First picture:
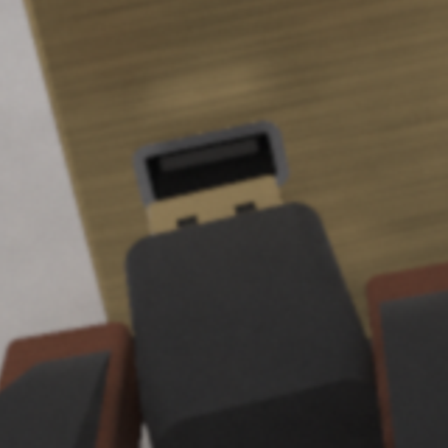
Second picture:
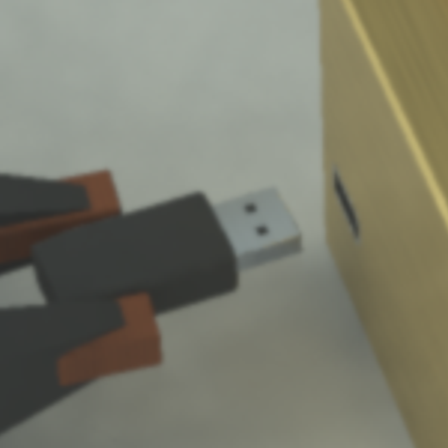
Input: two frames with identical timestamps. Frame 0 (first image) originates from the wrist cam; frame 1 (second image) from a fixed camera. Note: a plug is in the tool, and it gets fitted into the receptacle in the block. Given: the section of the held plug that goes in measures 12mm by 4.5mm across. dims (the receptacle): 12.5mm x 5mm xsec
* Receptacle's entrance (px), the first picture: [211, 166]
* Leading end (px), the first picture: [214, 210]
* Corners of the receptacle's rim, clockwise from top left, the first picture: [143, 156], [268, 130], [278, 176], [154, 202]
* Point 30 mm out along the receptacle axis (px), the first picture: [219, 316]
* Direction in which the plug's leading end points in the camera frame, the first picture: [-0.16, -0.30, 0.94]
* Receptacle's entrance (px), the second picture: [346, 204]
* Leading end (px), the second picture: [289, 218]
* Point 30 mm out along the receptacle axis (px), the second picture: [170, 246]
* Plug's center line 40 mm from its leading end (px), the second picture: [56, 290]
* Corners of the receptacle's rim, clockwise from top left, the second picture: [334, 167], [357, 220], [358, 240], [335, 188]
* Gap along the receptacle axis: 9.9 mm
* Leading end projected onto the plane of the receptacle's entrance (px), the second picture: [346, 205]
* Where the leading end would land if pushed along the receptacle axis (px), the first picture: [212, 167]
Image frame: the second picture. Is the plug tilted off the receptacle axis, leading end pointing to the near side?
No
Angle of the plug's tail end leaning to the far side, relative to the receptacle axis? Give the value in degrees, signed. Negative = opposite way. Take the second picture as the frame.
-3
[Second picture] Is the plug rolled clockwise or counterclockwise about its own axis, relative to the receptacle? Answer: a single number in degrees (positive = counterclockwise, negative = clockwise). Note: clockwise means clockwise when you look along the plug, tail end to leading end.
-1
